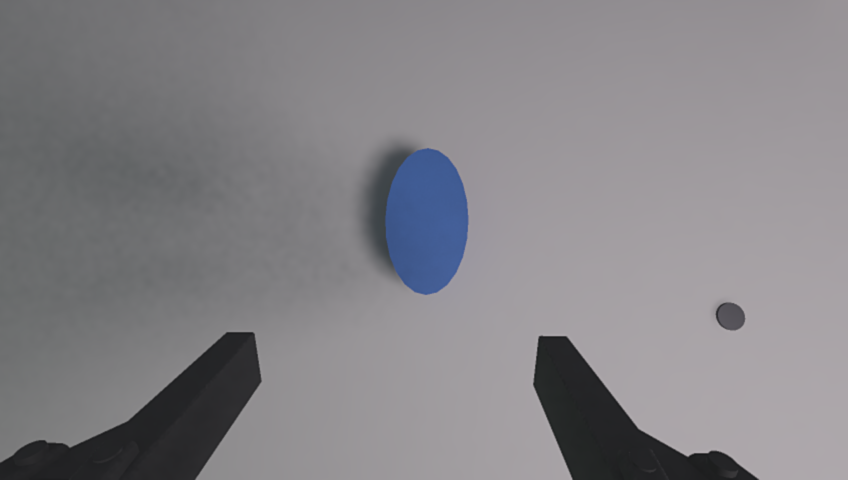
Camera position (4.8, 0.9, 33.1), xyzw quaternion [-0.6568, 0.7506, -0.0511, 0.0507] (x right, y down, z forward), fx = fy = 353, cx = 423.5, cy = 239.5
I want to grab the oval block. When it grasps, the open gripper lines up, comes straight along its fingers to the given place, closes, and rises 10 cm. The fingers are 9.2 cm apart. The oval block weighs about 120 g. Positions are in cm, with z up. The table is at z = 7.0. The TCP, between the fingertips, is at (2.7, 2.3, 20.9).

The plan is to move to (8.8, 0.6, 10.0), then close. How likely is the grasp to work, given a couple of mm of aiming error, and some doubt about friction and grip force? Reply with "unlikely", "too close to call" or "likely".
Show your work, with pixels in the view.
Open fingertips: (355, 229) and (494, 230)
Their height above the table: 3.0 cm
Way in: clear.
The fingers overlap it by 0.8 cm from their tips.
Width at the pads: 5.4 cm
Once gripped, the pads press on it about 10° from head-on.
Weight: about 120 g
Center of mass: (426, 223)
The pads can hold that.
Answer: likely
